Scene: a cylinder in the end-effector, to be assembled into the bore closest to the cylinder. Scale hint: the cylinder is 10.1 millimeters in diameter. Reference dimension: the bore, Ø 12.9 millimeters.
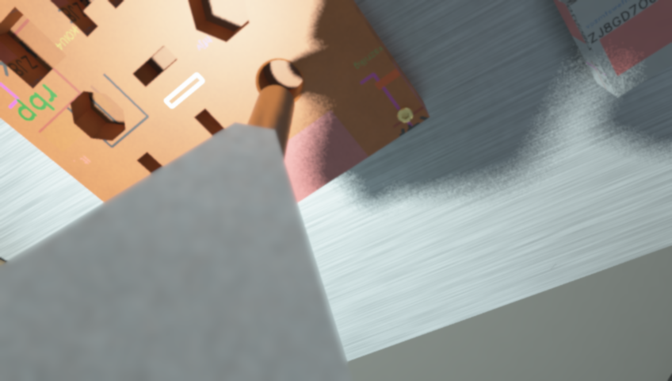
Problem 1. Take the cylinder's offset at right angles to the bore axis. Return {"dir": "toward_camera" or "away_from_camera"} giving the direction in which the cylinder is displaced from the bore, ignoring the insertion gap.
{"dir": "away_from_camera"}
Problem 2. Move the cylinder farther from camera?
No
